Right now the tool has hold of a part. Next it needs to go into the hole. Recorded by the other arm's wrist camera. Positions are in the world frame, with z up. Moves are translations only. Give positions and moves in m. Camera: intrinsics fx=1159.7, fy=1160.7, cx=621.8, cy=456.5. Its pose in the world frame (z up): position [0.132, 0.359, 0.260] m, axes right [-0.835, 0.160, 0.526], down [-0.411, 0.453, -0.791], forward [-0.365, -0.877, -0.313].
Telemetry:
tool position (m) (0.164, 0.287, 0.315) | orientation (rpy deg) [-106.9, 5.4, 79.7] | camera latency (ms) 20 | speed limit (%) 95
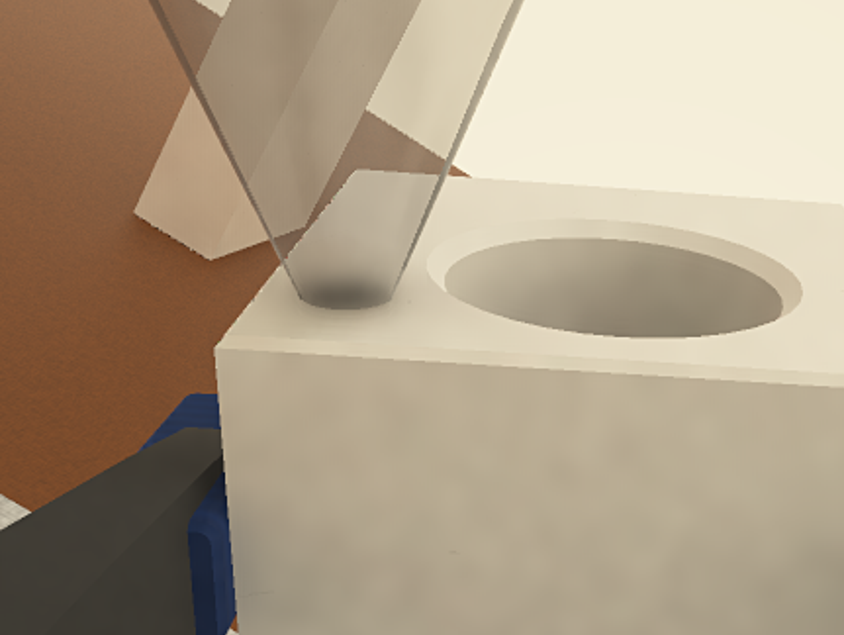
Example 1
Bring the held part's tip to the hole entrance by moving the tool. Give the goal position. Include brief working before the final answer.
Now at (0.164, 0.287, 0.315)
Move by (-0.017, -0.007, 0.009)
x: 0.164 - 0.017 = 0.147
y: 0.287 - 0.007 = 0.280
z: 0.315 + 0.009 = 0.324
Answer: (0.147, 0.280, 0.324)
